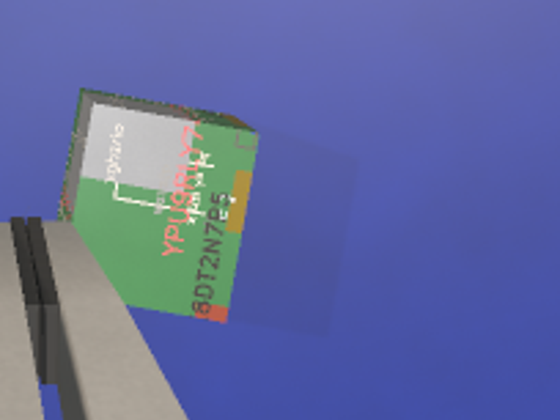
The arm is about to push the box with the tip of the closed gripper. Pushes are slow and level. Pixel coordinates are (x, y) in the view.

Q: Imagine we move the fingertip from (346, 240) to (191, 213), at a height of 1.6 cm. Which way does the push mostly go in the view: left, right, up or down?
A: left

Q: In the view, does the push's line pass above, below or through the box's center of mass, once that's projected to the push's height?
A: Through it

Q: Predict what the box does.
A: It slides along with almost no turn.
